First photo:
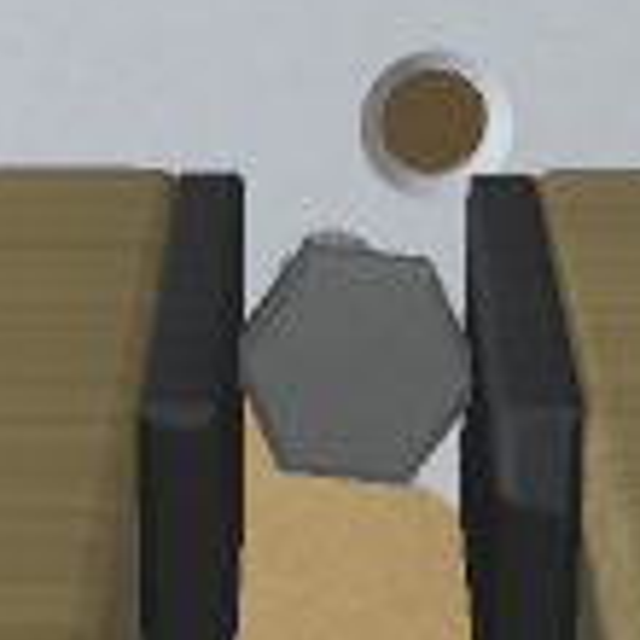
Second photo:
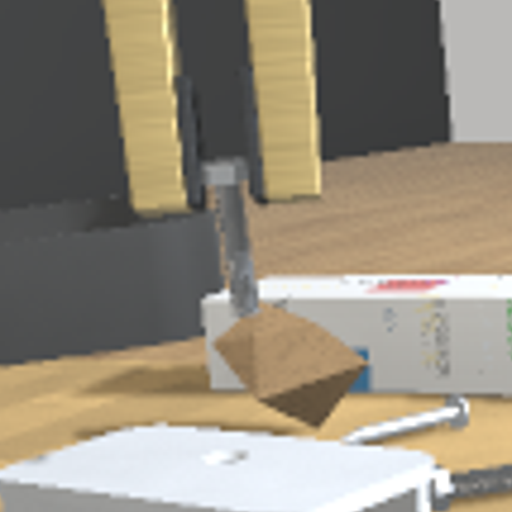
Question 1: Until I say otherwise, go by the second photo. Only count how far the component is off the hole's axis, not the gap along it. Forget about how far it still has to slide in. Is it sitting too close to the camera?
No

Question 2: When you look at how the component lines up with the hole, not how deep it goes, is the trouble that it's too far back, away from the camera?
Yes

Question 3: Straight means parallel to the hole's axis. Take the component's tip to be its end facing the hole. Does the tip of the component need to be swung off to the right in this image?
No.

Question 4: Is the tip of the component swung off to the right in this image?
Yes.

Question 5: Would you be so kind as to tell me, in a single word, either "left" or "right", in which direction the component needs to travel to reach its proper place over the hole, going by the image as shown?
left

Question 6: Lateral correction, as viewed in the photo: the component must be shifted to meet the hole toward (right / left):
Left

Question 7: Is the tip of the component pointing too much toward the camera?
No

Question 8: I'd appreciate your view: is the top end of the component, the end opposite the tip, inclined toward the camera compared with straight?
Yes

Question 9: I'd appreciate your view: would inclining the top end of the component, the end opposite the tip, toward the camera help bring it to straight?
No
